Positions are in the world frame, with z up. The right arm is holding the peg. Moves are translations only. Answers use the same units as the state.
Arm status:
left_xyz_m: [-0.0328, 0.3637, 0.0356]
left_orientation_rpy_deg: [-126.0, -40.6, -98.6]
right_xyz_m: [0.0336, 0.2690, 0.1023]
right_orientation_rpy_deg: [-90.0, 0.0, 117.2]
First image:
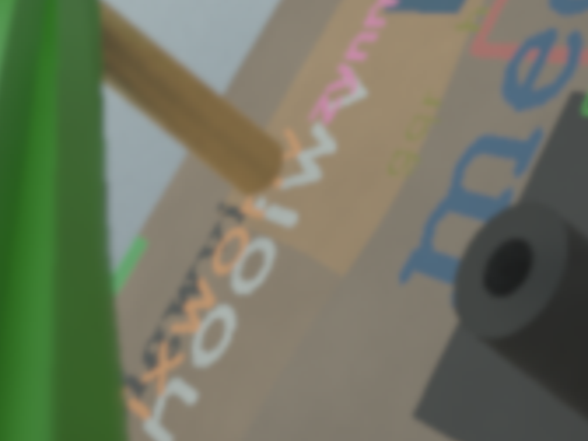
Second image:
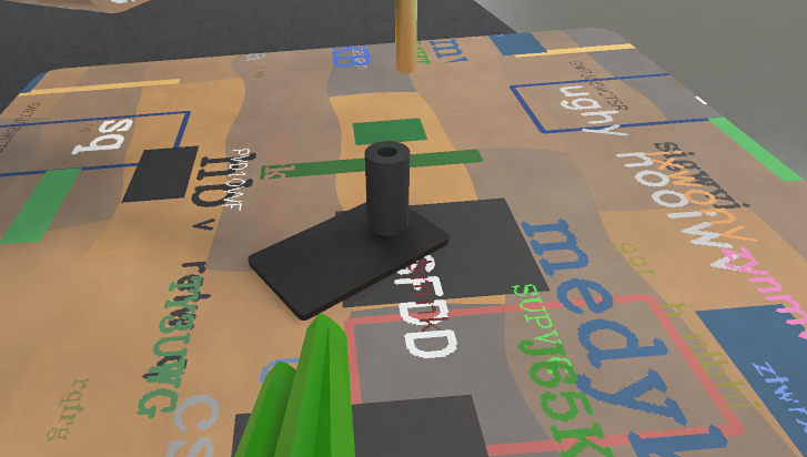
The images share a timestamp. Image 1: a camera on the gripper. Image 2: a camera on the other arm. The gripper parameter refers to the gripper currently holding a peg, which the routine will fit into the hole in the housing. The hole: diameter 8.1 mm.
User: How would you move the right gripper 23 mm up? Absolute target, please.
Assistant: [0.0336, 0.2690, 0.1253]

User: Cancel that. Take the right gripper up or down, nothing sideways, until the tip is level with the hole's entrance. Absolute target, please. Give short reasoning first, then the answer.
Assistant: Now at [0.0336, 0.2690, 0.1023]
Move by [0.0000, 0.0000, -0.0295]
x: 0.0336 + 0.0000 = 0.0336
y: 0.2690 + 0.0000 = 0.2690
z: 0.1023 - 0.0295 = 0.0728
So: [0.0336, 0.2690, 0.0728]
